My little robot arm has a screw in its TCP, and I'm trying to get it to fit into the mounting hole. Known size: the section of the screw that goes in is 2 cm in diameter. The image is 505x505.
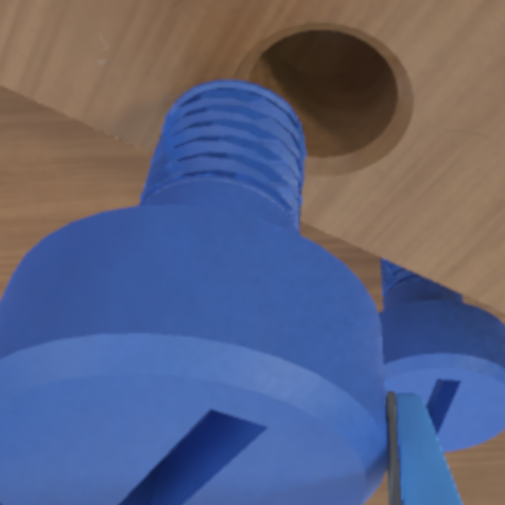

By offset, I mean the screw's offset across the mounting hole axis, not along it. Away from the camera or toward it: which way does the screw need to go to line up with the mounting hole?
toward

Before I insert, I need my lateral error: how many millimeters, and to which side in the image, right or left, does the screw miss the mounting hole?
11.3 mm, left
